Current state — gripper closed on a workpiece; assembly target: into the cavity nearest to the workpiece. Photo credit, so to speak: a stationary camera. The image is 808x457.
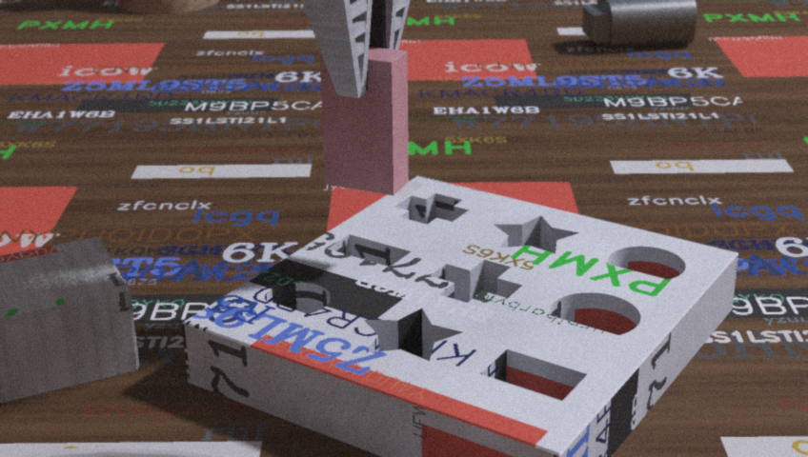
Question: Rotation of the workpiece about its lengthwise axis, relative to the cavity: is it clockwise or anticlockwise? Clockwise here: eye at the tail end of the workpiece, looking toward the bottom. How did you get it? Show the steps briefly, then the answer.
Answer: Across its bottom, its midline runs from [333, 178] to [401, 188]
Matched to the cavity, that would run from [336, 175] to [398, 191]
So it's rolled about 10° anticlockwise
Final answer: Anticlockwise

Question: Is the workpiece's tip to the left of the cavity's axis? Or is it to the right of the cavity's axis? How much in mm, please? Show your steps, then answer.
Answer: Bottom at [366, 183], cavity at [369, 250]
Gap along the axis ≈ 20.8 mm
Pushed straight in, it lands at [368, 255]
Its miss has a component of 0.5 px to the left
Scale that way ≈ 3.78 px/mm
Offset = 0.5 / 3.78 = 0.1 mm
Final answer: 0.1 mm left

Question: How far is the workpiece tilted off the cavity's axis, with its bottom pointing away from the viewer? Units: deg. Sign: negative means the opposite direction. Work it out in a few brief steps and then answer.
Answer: Bottom at [366, 183]
20 mm back along its center line: [364, 109]
If it were straight, that would be at [364, 109]
The difference has a component of 0.0 px toward the viewer
At about 1.37 px/mm, that's 0.0 / 1.37 = 0.0 mm
Its tail end leans asin(0.0 / 20) = 0° that way
Final answer: 0

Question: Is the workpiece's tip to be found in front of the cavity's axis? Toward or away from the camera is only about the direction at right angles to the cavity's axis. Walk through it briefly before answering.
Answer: Bottom at [366, 183], cavity at [369, 250]
Gap along the axis ≈ 20.8 mm
Pushed straight in, it lands at [368, 255]
Its miss has a component of 5.7 px toward the viewer
Scale that way ≈ 1.69 px/mm
Offset = 5.7 / 1.69 = 3.4 mm
Final answer: Yes

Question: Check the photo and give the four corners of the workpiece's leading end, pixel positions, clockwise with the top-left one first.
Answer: [325, 184], [341, 171], [408, 182], [393, 196]

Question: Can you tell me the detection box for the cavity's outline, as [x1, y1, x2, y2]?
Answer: [326, 234, 411, 266]

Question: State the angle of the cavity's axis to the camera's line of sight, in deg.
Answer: 64

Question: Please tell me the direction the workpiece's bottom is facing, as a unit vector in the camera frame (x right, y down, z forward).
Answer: [0.01, 0.90, 0.43]

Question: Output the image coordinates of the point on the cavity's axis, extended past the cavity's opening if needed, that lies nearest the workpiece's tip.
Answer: [367, 178]
